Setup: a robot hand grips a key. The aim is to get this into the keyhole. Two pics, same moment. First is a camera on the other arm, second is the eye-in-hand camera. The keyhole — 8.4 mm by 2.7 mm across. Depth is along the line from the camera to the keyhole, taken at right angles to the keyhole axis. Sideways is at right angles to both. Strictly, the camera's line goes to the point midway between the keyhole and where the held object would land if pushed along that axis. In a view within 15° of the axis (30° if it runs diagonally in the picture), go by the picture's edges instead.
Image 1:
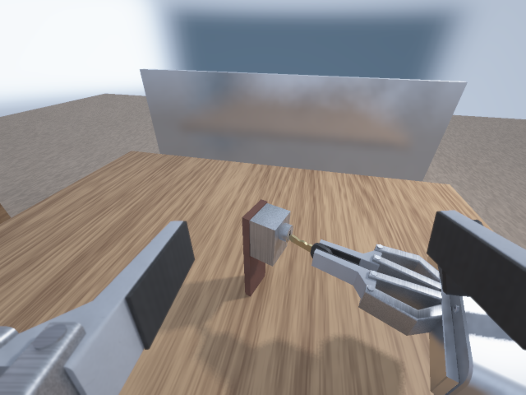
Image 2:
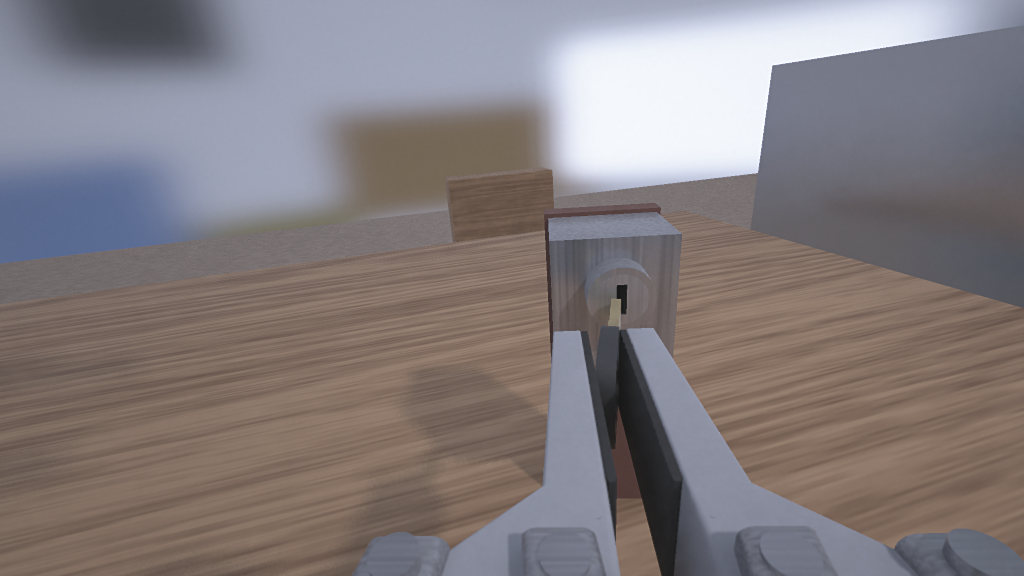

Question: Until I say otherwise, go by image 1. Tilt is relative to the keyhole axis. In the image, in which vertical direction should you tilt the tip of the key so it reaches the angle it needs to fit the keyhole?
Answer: Down
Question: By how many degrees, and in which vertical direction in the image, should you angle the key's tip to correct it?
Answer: 7° down
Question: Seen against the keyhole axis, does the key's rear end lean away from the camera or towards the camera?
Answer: Towards
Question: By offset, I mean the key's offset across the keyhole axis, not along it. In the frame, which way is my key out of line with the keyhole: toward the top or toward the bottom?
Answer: bottom
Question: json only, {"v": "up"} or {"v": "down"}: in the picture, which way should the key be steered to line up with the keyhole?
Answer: {"v": "up"}
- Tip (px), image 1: [289, 236]
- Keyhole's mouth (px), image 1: [289, 233]
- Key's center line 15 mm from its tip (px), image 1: [302, 243]
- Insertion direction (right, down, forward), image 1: [-0.86, -0.29, 0.41]
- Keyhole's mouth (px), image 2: [621, 299]
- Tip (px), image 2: [616, 308]
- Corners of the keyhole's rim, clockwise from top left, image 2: [616, 285], [627, 284], [626, 314], [616, 314]
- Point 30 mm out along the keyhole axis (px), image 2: [647, 359]
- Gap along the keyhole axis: 0.4 mm
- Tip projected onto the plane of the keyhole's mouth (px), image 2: [616, 307]
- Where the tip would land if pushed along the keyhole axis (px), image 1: [289, 236]
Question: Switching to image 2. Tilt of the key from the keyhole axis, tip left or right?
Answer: Right
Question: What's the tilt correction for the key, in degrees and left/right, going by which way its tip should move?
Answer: 10° left
